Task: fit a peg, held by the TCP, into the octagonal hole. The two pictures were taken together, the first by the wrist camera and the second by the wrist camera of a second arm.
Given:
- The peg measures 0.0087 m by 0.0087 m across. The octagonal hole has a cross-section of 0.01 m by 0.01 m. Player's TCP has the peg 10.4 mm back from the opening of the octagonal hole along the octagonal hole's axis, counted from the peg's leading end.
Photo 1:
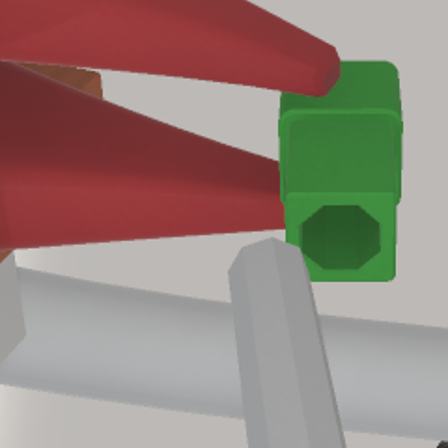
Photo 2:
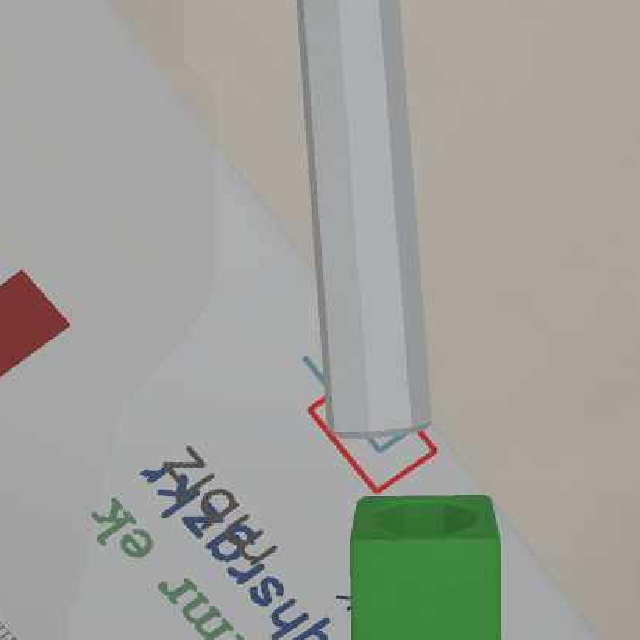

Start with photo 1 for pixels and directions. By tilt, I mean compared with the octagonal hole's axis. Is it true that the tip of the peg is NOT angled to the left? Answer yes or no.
no
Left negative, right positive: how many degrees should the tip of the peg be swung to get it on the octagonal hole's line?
8°
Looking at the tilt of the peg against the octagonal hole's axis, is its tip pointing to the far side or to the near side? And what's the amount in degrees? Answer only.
Far side, 4°
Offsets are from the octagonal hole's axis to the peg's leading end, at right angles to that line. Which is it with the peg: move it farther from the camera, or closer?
Move it farther from the camera, 3.5 mm.
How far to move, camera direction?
3.5 mm away from the camera.
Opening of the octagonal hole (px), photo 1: [340, 239]
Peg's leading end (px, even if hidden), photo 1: [267, 268]
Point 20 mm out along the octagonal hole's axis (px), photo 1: [341, 350]
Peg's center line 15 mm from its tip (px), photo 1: [281, 350]
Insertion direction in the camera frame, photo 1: [-0.01, -0.46, 0.89]
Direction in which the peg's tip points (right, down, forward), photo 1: [-0.16, -0.40, 0.90]
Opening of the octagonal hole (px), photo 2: [424, 516]
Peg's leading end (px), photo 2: [379, 433]
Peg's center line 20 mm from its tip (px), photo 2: [363, 209]
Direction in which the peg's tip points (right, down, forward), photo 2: [0.08, 1.00, -0.05]
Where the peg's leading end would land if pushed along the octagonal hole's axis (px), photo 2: [382, 547]
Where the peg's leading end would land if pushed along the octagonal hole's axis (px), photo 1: [272, 215]
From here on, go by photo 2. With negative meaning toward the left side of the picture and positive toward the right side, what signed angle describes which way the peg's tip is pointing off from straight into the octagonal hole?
+3°
